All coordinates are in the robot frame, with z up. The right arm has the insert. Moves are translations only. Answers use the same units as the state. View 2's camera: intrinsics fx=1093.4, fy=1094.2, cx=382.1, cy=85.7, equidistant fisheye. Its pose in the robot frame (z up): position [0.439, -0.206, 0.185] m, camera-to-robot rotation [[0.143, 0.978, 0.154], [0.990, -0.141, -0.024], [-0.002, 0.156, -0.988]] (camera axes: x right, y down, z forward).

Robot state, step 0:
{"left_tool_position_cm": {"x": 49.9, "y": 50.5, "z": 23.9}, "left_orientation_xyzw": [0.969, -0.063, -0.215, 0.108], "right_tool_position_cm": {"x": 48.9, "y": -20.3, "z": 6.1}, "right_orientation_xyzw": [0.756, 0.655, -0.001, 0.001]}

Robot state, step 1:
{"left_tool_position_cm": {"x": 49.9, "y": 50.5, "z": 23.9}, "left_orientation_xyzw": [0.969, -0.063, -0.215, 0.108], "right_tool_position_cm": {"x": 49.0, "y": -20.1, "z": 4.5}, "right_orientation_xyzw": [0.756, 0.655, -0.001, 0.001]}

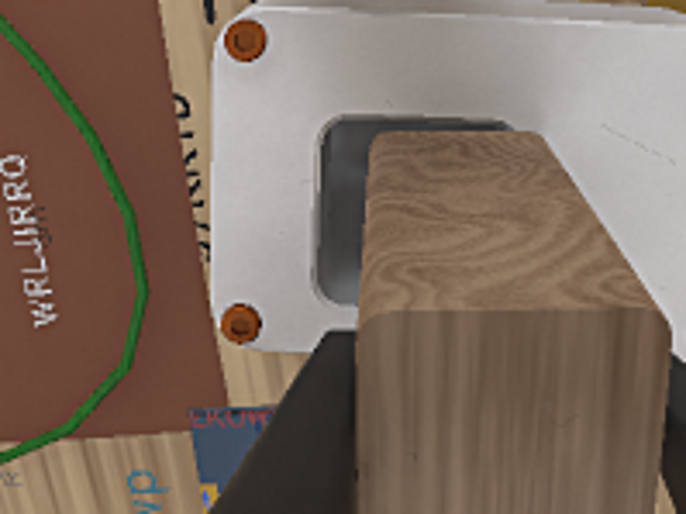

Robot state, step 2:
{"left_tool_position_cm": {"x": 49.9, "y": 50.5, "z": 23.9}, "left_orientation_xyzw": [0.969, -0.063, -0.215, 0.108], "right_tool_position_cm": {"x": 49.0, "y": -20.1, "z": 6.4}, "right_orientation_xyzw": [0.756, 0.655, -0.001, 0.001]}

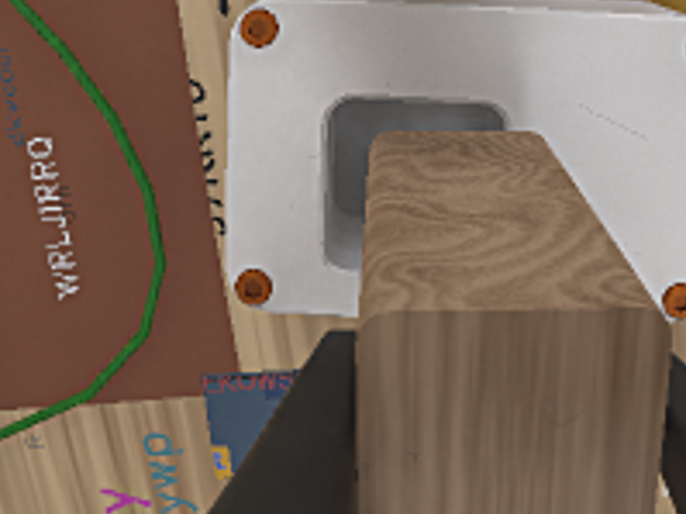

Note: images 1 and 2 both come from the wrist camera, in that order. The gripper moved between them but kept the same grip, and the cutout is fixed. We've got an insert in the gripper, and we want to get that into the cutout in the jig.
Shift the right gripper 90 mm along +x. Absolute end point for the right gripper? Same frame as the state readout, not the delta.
{"x": 58.0, "y": -20.1, "z": 6.4}

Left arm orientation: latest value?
[0.969, -0.063, -0.215, 0.108]
